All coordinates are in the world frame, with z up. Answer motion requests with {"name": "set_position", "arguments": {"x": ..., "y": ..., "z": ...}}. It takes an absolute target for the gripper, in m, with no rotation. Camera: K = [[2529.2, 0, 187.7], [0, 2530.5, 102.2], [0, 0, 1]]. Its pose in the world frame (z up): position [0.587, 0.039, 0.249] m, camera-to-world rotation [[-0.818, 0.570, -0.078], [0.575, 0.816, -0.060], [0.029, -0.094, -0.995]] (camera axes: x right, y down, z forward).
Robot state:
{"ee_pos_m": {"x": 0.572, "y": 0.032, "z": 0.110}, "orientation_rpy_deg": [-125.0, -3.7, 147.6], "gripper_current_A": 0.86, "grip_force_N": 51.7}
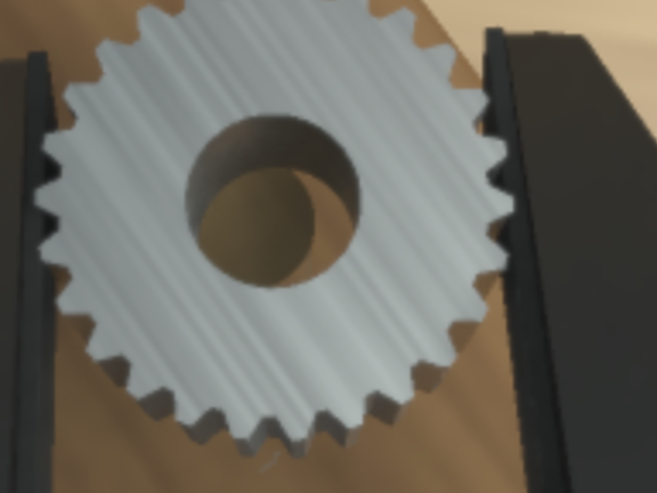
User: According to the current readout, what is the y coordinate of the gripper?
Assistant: 0.032 m
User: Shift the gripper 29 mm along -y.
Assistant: {"name": "set_position", "arguments": {"x": 0.572, "y": 0.003, "z": 0.110}}
